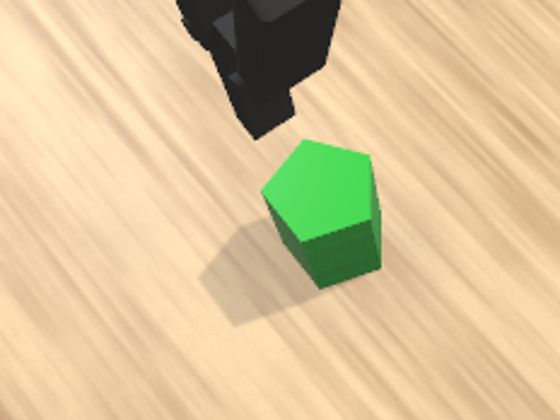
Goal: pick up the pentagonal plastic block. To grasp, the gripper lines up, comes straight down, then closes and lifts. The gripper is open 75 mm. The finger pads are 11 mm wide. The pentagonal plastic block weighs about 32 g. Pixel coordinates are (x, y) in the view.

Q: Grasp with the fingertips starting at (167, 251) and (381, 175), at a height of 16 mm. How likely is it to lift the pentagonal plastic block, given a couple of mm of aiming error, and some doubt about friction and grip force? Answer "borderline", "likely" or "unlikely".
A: borderline
